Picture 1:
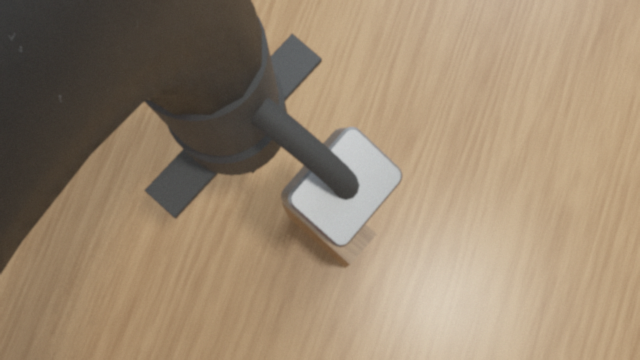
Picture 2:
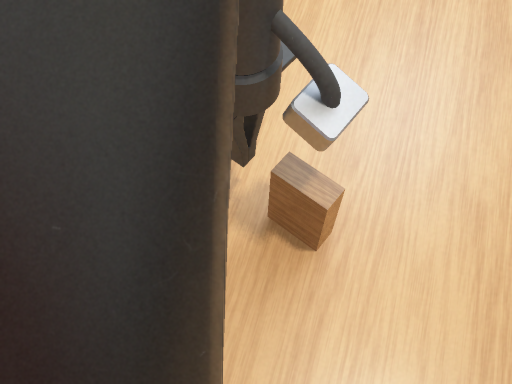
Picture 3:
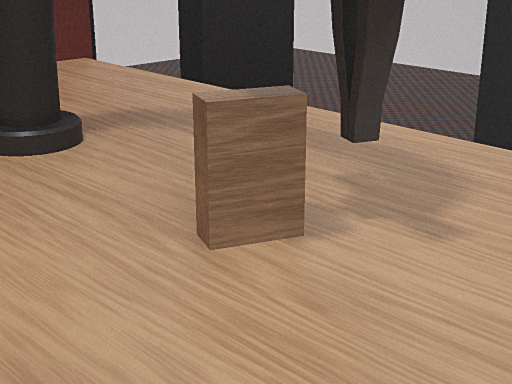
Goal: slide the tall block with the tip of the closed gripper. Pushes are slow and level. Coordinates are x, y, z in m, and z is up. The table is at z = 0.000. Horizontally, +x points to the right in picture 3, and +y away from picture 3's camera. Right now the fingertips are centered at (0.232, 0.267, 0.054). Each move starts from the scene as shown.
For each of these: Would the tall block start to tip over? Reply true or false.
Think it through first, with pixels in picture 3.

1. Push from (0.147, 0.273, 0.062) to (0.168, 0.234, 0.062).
Center of mass: (249, 166)
Path: (223, 122) to (257, 138)
The push is 0.062 m up, and the edge of the base is 0.013 m past the center of mass.
Tipping takes table friction over about 0.2, and most tables have more.
Answer: true

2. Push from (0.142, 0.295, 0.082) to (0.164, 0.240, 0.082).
Center of mass: (249, 166)
Path: (217, 84) to (249, 103)
The push is 0.082 m up, and the edge of the base is 0.013 m past the center of mass.
Tipping takes table friction over about 0.2, and most tables have more.
Answer: true

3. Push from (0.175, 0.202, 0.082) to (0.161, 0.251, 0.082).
Center of mass: (249, 166)
Path: (271, 118) to (245, 99)
The push is 0.082 m up, and the edge of the base is 0.013 m past the center of mass.
Tipping takes table friction over about 0.2, and most tables have more.
Answer: true

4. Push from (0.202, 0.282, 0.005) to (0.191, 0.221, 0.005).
Center of mass: (249, 166)
Path: (307, 202) to (296, 238)
The push is 0.005 m up, and the edge of the base is 0.033 m past the center of mass.
Tipping takes table friction over about 6.6, and most tables have less.
Answer: false
